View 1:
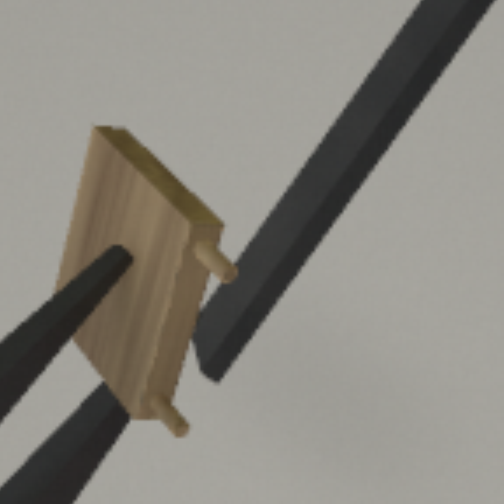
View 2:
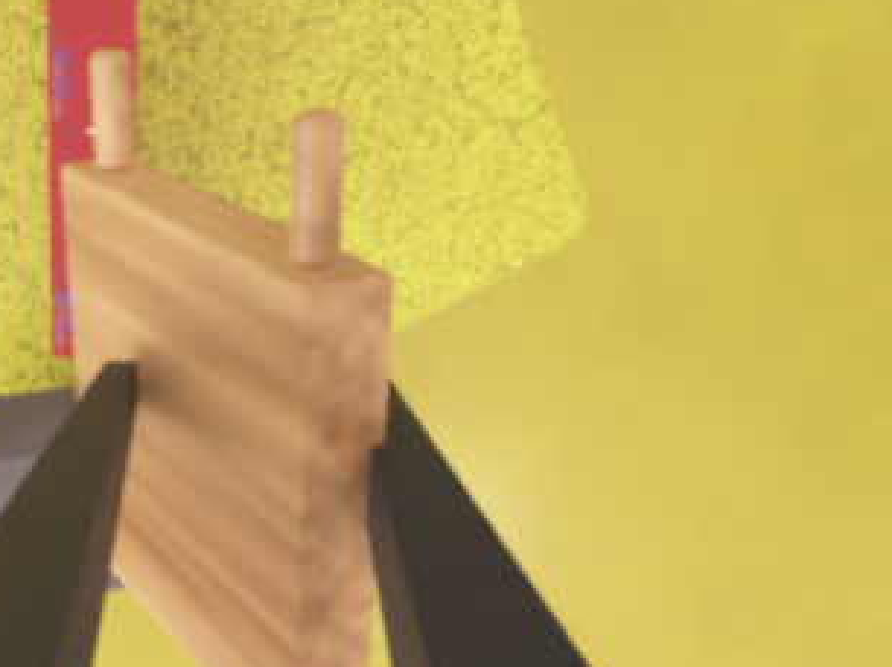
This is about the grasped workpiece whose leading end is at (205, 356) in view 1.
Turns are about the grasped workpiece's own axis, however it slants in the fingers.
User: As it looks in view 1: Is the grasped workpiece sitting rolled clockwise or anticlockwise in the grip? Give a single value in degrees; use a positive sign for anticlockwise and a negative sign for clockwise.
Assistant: 32
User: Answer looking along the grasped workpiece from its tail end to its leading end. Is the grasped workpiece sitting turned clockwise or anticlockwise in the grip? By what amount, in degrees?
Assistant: Clockwise, 32°
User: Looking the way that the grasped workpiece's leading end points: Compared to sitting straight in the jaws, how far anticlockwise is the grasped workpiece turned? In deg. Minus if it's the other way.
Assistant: -32
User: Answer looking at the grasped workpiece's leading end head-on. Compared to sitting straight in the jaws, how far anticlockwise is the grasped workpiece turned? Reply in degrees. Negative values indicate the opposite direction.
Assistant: 32
